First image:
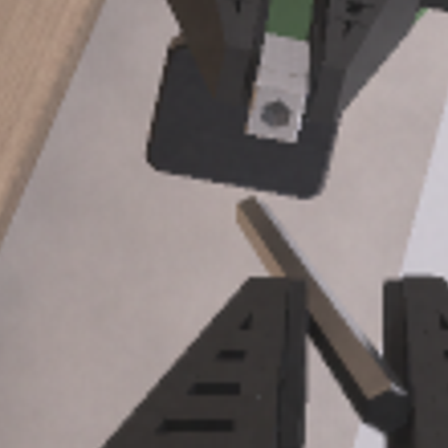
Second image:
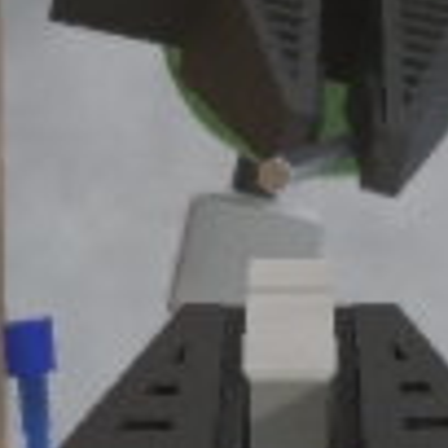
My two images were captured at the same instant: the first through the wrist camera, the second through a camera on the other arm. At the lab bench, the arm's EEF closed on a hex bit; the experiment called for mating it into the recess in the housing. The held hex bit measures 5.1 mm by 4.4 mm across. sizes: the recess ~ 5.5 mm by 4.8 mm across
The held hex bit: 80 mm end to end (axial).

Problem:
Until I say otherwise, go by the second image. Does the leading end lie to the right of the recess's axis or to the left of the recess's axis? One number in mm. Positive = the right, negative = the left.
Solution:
-2.1

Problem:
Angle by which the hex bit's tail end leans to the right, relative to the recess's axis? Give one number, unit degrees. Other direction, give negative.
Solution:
9.3

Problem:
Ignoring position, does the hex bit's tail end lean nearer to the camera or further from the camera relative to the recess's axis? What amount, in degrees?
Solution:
further, 18.2°

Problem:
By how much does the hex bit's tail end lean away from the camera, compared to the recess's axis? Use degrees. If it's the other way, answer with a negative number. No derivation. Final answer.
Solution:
18.2
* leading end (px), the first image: [250, 211]
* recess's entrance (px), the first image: [276, 114]
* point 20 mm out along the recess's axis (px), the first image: [269, 169]
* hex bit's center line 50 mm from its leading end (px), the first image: [320, 312]
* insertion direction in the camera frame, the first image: [-0.04, -0.32, 0.95]
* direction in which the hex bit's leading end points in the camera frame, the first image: [-0.26, -0.05, 0.96]
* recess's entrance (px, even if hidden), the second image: [290, 297]
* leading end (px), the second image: [274, 175]
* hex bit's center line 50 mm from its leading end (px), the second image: [326, 154]
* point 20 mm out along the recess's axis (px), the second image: [290, 220]
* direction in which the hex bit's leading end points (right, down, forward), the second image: [-0.11, -0.08, -0.99]
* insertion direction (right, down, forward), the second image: [0.04, 0.24, -0.97]
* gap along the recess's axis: 34.0 mm
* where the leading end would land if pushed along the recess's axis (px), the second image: [270, 297]
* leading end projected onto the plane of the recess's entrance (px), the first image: [264, 112]

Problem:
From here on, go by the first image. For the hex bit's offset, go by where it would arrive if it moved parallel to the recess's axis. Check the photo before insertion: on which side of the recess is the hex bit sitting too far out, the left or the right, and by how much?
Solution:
The left, 2.1 mm

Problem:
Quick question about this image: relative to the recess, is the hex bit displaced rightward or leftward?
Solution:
It's displaced leftward.
